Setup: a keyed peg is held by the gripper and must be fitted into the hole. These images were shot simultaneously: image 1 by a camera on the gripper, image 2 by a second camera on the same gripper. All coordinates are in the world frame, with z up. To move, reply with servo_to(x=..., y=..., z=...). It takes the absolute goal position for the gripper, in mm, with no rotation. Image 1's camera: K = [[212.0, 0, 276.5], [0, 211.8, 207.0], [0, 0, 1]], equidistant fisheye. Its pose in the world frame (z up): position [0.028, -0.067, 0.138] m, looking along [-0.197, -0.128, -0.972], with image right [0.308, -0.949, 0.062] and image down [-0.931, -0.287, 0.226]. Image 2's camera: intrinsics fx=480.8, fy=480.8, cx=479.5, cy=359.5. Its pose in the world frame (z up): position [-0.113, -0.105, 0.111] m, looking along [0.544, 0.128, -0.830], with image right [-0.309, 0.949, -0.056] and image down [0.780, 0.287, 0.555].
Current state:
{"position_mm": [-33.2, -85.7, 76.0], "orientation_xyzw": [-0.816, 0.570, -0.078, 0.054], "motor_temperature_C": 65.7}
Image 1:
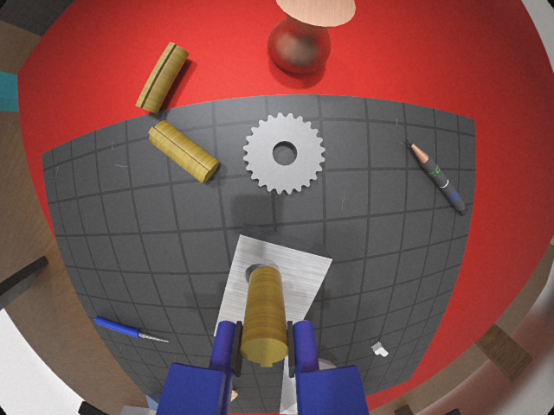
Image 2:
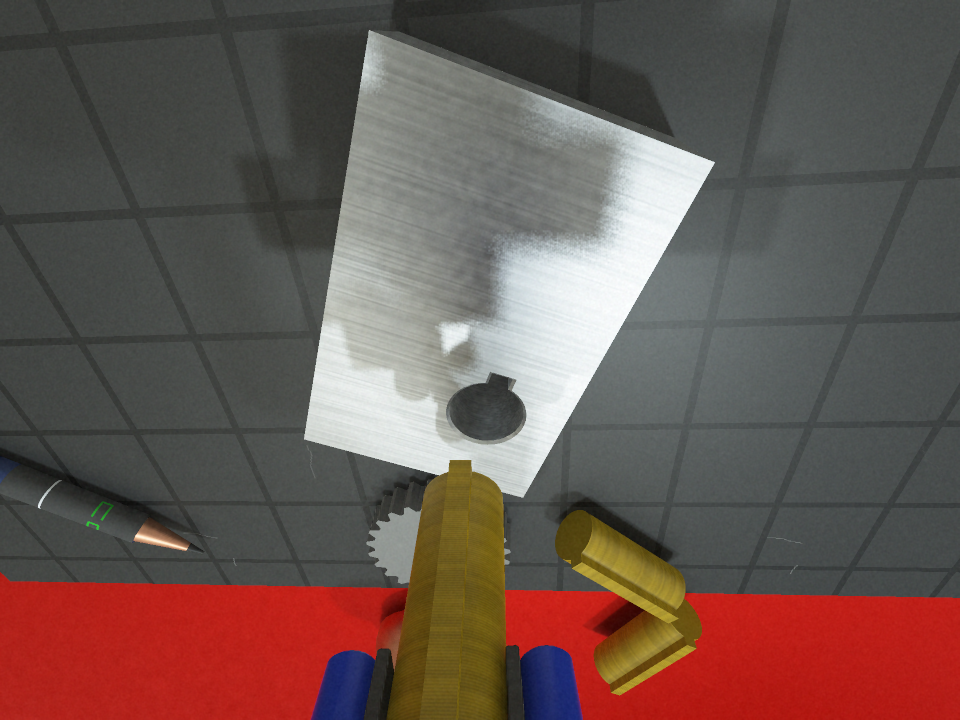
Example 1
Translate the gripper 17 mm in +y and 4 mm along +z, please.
servo_to(x=-33.2, y=-68.7, z=80.0)
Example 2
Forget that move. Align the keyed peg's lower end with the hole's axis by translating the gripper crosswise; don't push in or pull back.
servo_to(x=-43.0, y=-84.6, z=76.0)
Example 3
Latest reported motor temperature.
65.7 C
